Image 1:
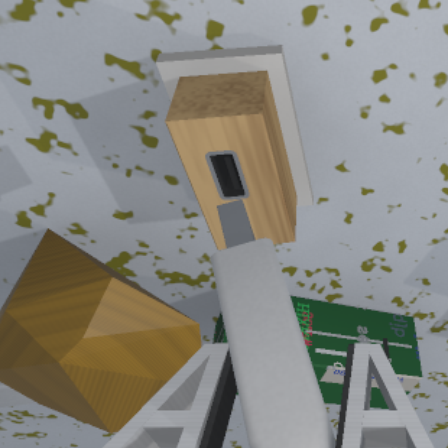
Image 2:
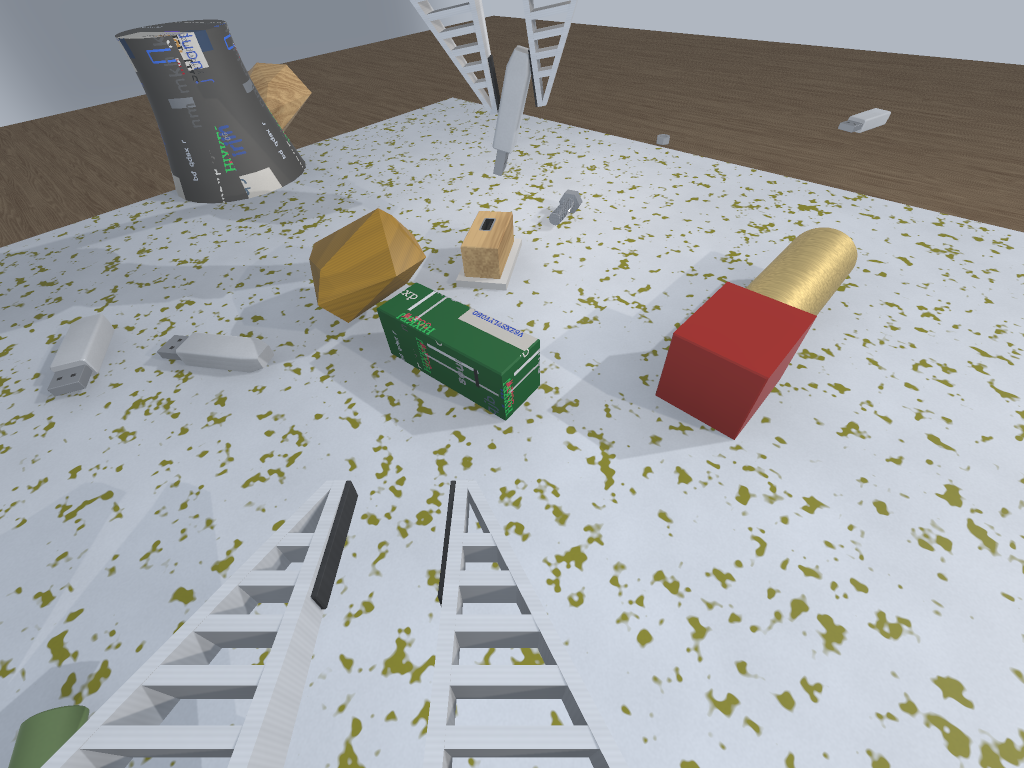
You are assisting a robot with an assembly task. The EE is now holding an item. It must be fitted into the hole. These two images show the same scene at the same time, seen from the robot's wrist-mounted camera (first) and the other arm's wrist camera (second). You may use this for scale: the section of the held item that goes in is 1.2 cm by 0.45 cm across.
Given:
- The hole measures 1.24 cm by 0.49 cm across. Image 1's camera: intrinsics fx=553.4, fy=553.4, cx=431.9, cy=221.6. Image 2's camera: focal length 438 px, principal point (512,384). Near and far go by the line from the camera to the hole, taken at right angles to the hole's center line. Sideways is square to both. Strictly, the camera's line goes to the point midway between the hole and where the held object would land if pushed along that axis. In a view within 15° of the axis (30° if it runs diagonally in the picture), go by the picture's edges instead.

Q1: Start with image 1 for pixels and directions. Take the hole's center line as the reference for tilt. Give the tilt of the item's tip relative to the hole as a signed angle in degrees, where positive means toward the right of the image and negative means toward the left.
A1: -14°
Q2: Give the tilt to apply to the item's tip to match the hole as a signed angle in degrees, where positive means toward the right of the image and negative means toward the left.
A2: +14°
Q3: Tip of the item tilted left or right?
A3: Left
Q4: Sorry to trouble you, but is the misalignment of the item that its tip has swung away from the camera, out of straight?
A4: Yes
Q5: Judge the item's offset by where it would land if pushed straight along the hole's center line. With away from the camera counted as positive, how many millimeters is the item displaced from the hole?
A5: -10 mm
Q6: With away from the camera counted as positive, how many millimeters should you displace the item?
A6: 10 mm
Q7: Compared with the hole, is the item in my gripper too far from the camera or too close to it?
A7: It's too close to the camera.
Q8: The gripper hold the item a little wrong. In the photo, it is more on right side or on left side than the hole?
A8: Right side
